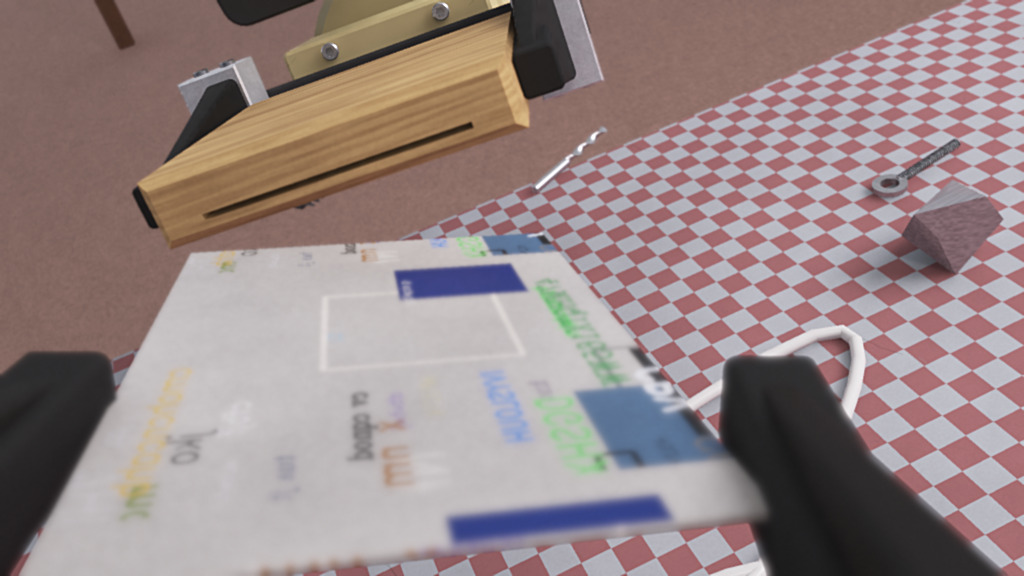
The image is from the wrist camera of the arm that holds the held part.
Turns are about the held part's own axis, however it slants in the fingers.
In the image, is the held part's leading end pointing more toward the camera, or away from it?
away
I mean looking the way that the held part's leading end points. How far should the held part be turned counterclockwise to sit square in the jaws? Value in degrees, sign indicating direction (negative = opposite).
-0.4
